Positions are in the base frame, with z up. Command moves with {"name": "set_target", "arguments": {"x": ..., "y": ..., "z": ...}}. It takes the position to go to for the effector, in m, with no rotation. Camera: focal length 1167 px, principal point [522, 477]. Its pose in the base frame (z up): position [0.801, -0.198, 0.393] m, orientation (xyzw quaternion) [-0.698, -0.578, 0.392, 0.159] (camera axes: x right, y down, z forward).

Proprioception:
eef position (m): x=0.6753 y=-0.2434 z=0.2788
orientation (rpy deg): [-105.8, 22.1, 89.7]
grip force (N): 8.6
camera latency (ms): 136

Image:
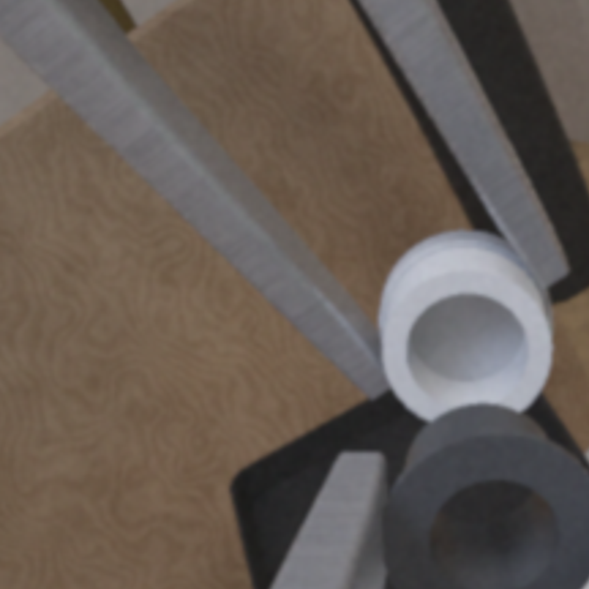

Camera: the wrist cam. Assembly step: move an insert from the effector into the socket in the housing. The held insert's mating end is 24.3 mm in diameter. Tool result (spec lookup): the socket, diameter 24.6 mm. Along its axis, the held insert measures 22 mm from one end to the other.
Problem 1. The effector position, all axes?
x=0.6753 y=-0.2434 z=0.2788
